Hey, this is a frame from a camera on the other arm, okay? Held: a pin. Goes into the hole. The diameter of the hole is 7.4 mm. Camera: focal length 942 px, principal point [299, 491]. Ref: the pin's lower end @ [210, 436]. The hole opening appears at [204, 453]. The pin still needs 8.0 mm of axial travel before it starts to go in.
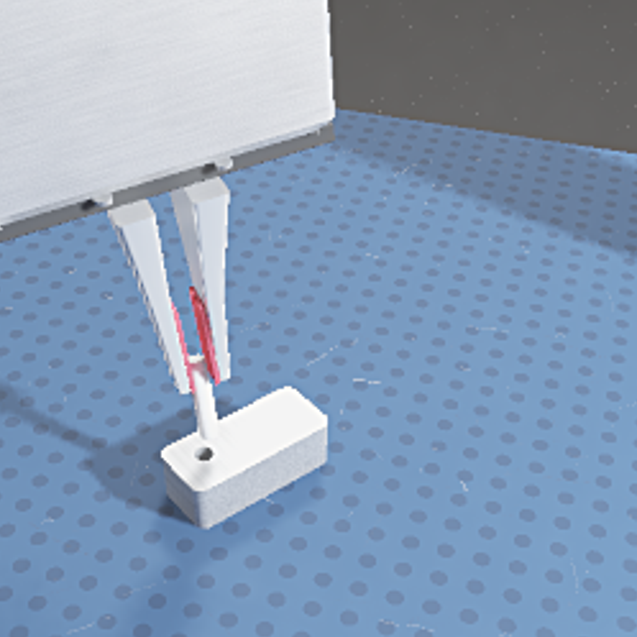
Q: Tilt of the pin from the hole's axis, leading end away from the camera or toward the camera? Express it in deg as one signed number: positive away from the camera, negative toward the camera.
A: -18.2
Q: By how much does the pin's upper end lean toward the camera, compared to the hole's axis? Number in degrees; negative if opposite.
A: -18.2
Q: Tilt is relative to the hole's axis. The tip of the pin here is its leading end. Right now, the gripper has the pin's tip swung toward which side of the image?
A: Right
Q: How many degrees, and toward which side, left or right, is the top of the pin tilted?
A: 5.2 degrees, left
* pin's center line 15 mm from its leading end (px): [202, 398]
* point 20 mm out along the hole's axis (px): [200, 413]
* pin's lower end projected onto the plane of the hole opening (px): [211, 452]
